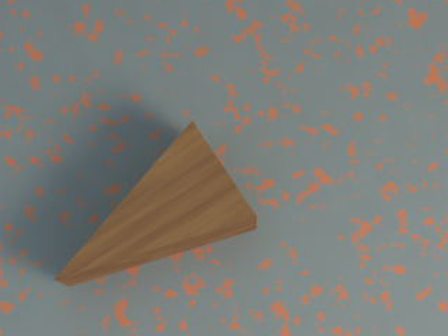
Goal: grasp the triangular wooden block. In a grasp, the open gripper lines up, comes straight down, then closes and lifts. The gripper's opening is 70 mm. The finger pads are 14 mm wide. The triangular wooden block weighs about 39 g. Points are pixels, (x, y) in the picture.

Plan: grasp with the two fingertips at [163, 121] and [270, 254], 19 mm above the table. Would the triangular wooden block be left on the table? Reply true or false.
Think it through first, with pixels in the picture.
Way in: clear.
The fingers overlap it by 16 mm from their tips.
Width at the pads: 45 mm
Once gripped, the pads press on it about 5° from head-on.
Weight: about 39 g
Center of mass: [171, 211], 23 mm horizontally from the middle of where it's gripped
The pads can hold that.
Answer: false
